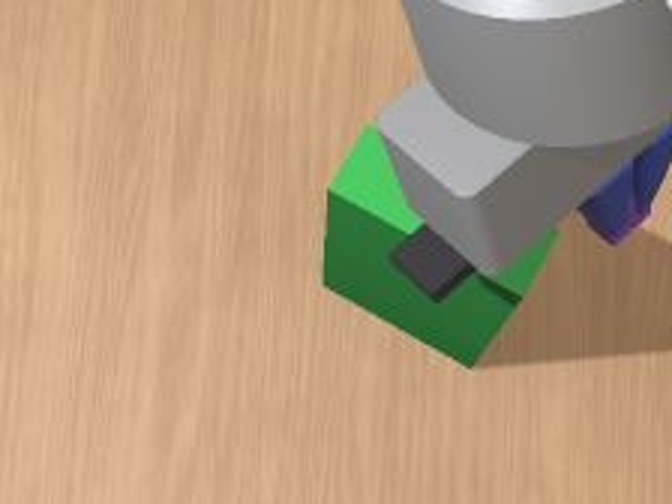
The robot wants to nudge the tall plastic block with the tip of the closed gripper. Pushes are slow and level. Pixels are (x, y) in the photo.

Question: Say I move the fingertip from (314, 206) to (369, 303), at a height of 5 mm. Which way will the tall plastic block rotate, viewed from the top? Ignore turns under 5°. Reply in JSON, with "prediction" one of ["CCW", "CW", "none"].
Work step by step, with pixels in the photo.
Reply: In the photo, it goes mostly down.
The center of mass is at (425, 261). Projected to the push's height, it's at (411, 298).
The push's line passes left of the center of mass.
Pushing down, left of the center of mass, turns it counterclockwise.
Answer: {"prediction": "CCW"}
